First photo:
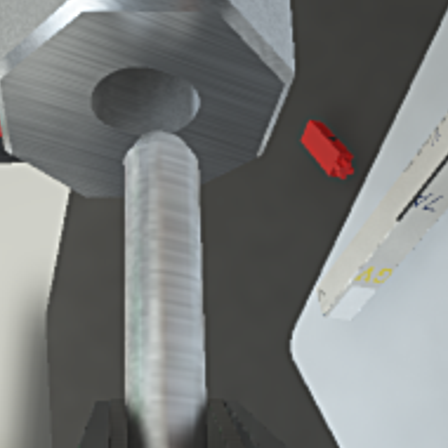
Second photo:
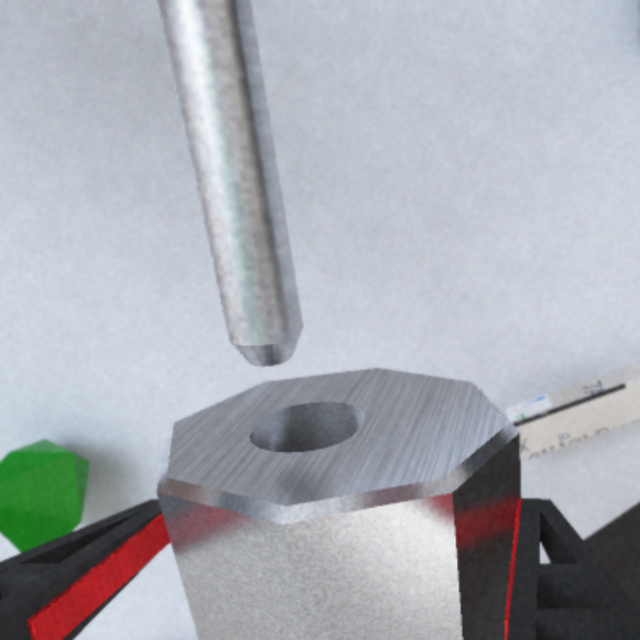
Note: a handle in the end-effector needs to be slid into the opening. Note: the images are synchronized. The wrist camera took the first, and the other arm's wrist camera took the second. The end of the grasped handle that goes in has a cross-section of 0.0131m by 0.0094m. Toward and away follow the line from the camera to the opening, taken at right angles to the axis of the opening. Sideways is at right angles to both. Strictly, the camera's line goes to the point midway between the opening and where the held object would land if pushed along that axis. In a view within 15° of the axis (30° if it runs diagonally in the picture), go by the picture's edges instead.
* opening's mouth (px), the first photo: [144, 104]
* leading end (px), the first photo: [160, 143]
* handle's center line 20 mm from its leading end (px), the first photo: [162, 248]
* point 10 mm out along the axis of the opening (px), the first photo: [145, 152]
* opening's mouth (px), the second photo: [309, 425]
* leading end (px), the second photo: [271, 358]
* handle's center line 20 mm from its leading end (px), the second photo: [246, 221]
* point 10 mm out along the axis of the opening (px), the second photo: [298, 365]
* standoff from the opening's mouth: 10.8 mm
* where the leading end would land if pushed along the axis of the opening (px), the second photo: [283, 423]
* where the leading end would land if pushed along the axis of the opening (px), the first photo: [160, 89]

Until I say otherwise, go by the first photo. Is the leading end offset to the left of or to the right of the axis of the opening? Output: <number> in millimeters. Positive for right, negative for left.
2.7

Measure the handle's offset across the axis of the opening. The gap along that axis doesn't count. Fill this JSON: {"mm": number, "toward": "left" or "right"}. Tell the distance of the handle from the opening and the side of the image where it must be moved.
{"mm": 2.7, "toward": "left"}

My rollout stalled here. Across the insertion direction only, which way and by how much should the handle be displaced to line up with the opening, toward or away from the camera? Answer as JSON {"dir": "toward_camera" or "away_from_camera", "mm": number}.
{"dir": "away_from_camera", "mm": 3.4}

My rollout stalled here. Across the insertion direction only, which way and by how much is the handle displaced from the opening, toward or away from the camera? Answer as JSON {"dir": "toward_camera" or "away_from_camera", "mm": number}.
{"dir": "toward_camera", "mm": 3.4}
